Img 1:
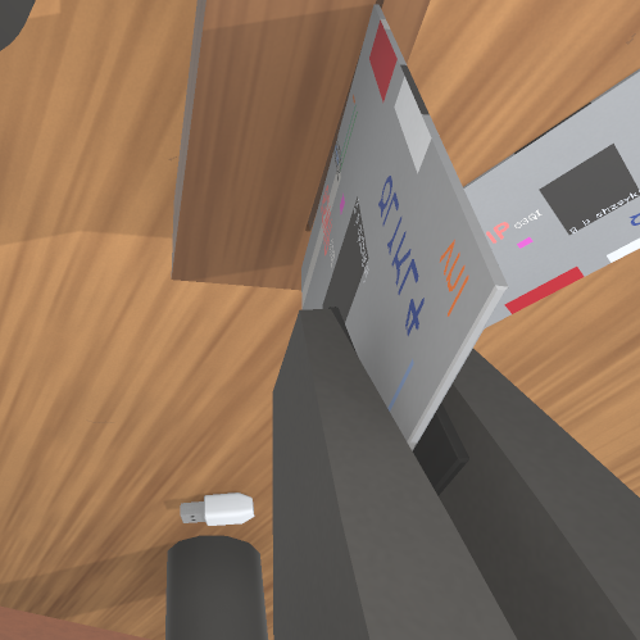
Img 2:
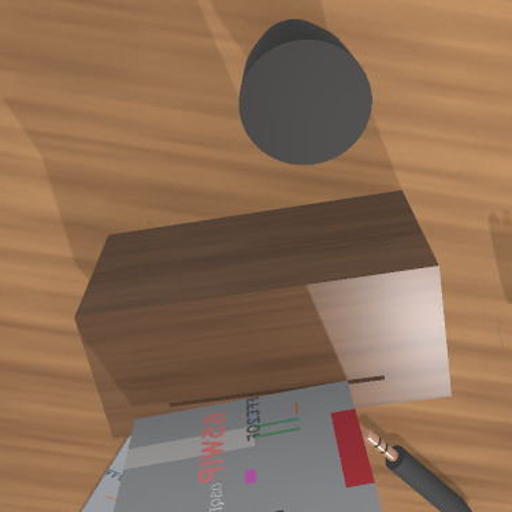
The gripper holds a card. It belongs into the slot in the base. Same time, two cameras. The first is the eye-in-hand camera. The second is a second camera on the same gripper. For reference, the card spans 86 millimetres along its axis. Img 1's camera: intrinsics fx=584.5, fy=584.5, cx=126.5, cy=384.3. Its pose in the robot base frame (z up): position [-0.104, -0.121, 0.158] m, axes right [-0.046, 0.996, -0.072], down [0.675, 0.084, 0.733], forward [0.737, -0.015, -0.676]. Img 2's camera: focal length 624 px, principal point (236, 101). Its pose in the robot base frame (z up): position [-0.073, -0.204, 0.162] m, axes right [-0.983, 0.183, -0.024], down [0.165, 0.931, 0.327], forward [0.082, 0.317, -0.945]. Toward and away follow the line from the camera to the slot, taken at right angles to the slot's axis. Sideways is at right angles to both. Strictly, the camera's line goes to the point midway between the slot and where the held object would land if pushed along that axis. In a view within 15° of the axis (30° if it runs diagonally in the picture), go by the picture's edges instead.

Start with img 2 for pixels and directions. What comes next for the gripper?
Swing the card's rear end 7.6 degrees away from the camera, pivoting on its tip. Move the card 9 mm right and 2 mm towards the camera. Then push it straight in.
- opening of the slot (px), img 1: (345, 111)
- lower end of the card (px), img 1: (334, 157)
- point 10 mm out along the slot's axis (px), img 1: (355, 133)
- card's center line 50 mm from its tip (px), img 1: (351, 299)
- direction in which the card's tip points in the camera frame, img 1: [0.20, -0.69, 0.70]
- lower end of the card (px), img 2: (240, 401)
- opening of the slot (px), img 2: (275, 391)
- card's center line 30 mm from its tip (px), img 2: (241, 500)
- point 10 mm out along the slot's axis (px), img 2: (276, 424)
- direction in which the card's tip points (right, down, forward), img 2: [0.00, -0.20, 0.98]
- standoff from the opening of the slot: 1 mm
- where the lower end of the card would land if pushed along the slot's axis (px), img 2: (240, 396)
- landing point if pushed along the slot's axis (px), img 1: (332, 154)
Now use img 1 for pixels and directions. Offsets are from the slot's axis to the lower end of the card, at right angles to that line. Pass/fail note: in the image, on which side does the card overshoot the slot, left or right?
Left
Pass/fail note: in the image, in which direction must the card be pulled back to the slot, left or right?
Right
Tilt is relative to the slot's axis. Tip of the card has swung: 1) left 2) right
2
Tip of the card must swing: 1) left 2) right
1
